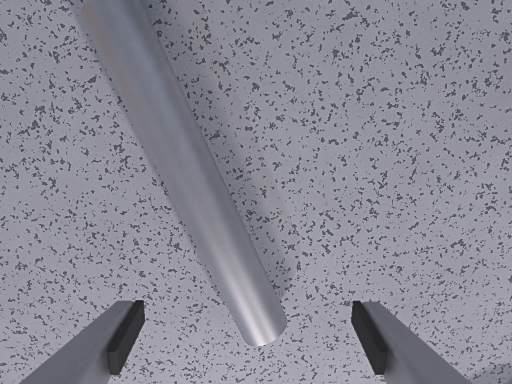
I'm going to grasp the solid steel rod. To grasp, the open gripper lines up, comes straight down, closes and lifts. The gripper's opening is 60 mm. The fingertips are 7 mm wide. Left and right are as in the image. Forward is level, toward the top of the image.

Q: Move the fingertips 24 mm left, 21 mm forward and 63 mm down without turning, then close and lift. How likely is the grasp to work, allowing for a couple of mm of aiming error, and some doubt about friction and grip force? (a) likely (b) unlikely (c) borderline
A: c

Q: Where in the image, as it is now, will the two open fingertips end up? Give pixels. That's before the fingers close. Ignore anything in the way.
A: (130, 186) and (263, 188)

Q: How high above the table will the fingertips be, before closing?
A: 14 mm
